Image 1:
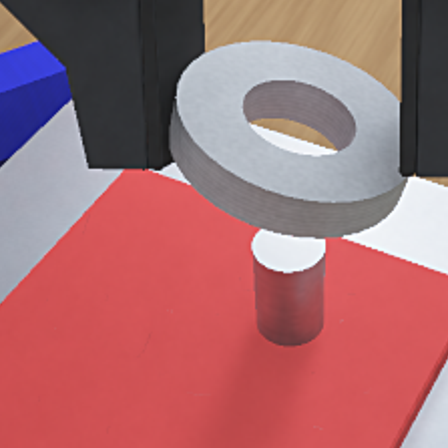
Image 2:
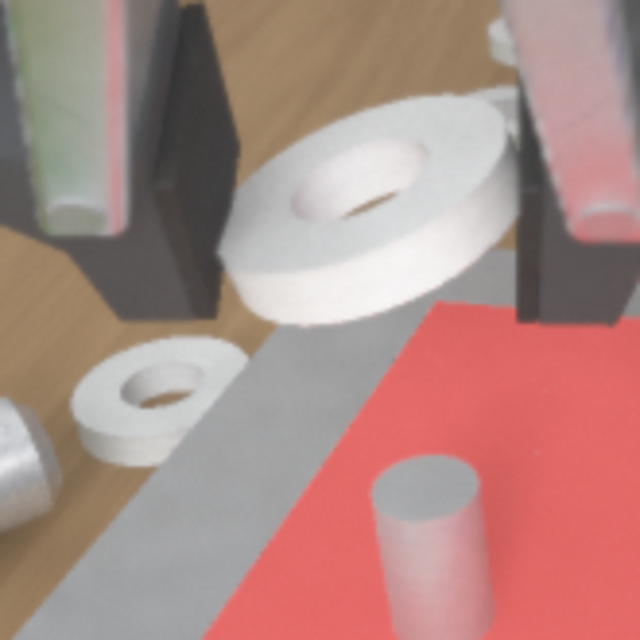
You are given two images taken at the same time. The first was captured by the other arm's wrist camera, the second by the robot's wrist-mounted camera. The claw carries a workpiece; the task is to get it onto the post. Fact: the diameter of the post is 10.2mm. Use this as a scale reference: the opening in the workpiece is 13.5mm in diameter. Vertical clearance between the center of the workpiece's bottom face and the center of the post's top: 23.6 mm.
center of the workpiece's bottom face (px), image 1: [287, 154]
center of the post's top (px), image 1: [288, 245]
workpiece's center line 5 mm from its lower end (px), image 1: [298, 121]
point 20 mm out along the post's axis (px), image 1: [286, 133]
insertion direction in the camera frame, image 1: [0.01, 0.67, 0.74]
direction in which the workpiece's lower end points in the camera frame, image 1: [-0.25, 0.67, 0.70]
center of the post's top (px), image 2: [424, 487]
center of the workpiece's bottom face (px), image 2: [382, 229]
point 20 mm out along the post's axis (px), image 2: [398, 305]
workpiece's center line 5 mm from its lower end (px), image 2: [362, 185]
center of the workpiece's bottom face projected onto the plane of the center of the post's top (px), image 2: [413, 437]
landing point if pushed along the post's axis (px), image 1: [290, 289]
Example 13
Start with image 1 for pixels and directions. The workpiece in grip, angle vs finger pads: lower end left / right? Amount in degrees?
20.1° left
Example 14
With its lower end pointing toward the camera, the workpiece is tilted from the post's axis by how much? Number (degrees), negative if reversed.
1.0
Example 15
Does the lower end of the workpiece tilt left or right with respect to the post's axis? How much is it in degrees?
14.7° left
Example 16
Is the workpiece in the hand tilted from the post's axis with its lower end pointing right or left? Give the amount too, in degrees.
14.7° left
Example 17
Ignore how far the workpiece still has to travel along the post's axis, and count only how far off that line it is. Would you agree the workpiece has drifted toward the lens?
Yes
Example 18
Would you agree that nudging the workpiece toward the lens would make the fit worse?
Yes
